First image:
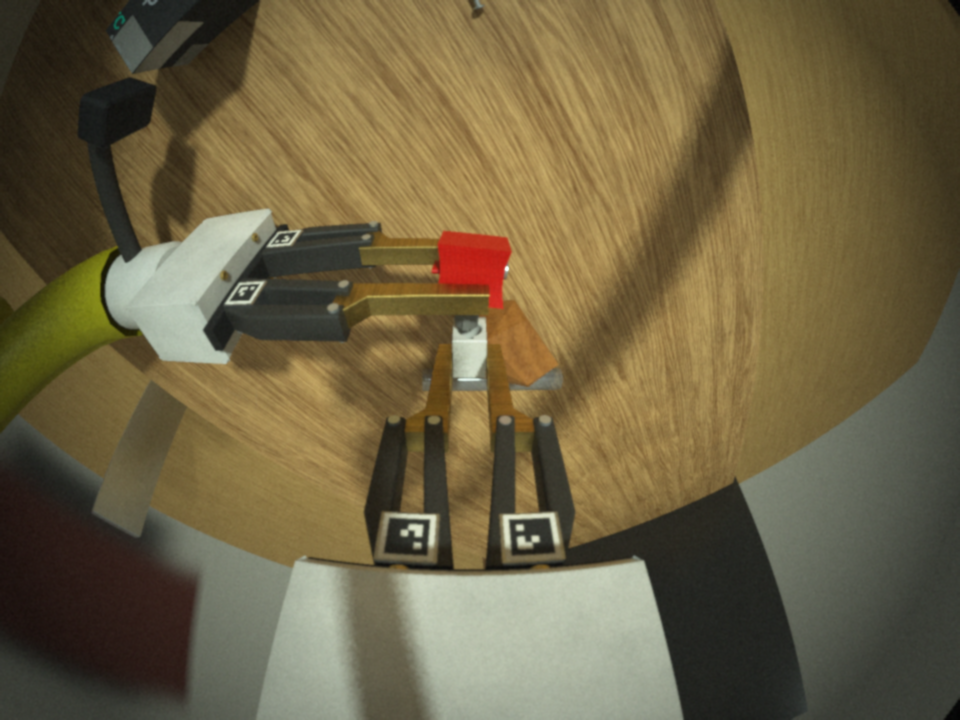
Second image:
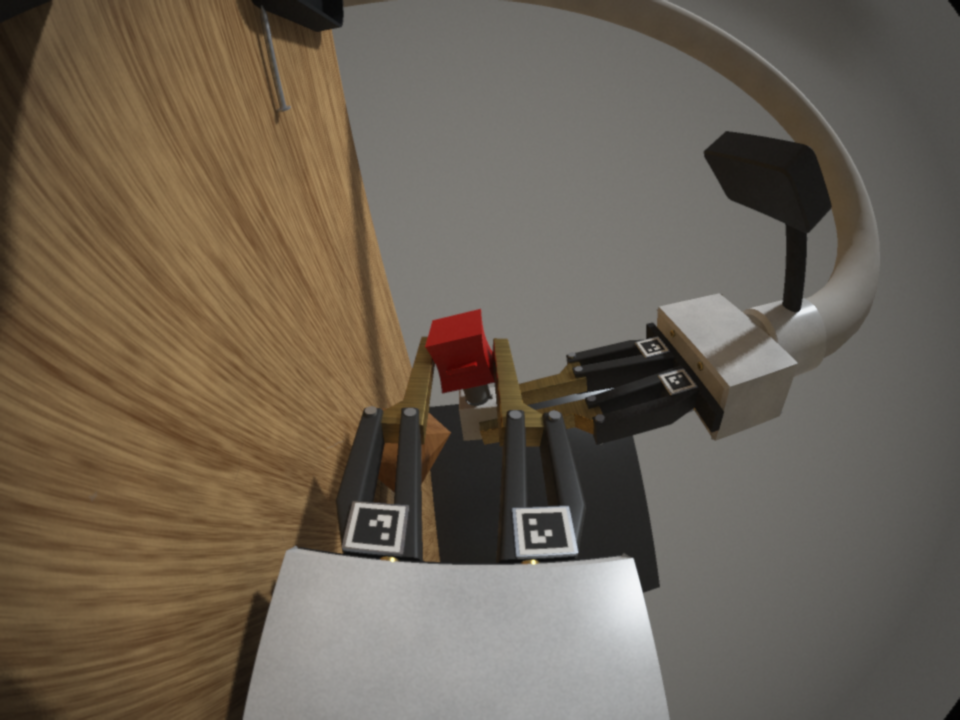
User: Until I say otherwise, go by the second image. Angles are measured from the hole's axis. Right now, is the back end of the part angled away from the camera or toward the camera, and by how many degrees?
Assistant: Away from the camera, 6 degrees
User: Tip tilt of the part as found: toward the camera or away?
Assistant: As found, the tip is tilted 6° toward the camera.
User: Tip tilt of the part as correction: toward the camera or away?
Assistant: As correction, the tip should be tilted 6° away from the camera.
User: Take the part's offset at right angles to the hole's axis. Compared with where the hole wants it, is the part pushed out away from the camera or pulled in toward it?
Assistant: Pulled in
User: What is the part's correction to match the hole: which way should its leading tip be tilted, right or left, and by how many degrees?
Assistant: Left, 9 degrees
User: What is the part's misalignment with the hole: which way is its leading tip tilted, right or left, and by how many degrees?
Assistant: Right, 9 degrees
